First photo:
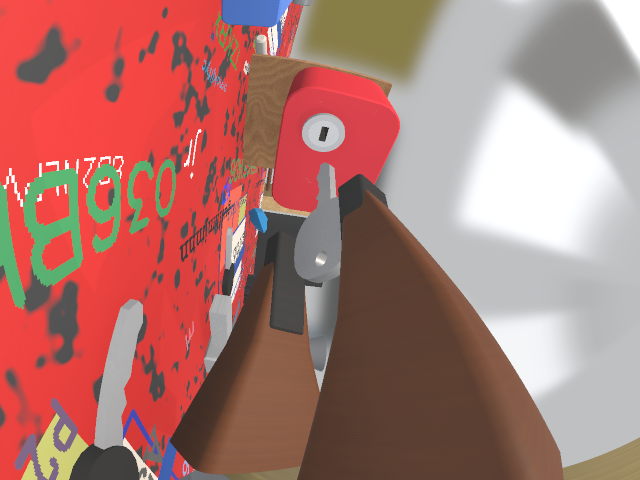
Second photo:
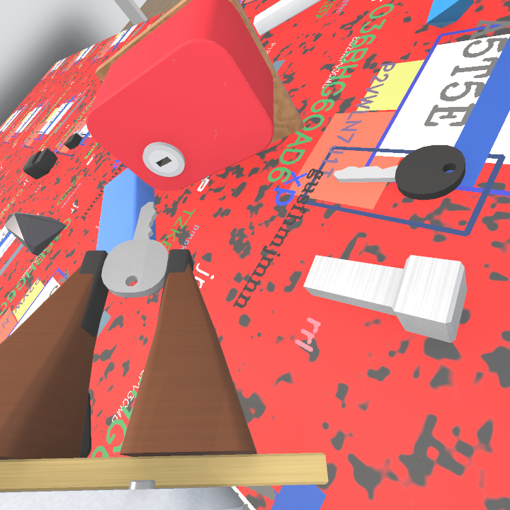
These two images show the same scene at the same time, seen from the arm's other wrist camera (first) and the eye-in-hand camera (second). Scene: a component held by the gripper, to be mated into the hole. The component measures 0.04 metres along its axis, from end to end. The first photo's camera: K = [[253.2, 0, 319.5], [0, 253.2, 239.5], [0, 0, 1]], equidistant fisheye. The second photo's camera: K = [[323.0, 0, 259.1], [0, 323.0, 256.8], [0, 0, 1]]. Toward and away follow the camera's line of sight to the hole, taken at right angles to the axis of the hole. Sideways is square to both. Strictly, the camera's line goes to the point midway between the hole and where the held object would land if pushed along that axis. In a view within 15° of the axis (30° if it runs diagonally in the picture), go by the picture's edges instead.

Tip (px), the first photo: (324, 165)
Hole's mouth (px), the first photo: (323, 134)
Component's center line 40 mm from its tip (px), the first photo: (326, 276)
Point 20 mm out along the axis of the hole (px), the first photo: (324, 161)
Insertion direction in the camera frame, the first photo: [0.00, -0.79, 0.61]
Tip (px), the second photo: (151, 204)
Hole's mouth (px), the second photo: (163, 161)
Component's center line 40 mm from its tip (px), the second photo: (130, 294)
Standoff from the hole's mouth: 2.37 cm
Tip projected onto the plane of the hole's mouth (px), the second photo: (162, 162)
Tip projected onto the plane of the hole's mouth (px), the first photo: (323, 132)

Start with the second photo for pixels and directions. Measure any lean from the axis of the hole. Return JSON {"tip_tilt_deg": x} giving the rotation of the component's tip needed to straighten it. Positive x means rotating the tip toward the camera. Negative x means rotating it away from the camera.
{"tip_tilt_deg": 3}

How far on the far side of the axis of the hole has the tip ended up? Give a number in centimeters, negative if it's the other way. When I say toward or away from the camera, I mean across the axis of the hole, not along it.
0.06

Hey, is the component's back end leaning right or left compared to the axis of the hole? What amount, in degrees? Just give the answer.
Right, 1°

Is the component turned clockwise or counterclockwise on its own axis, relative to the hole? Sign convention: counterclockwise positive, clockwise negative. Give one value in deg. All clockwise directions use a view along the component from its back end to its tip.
-31

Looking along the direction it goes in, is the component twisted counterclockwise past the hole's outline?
No.
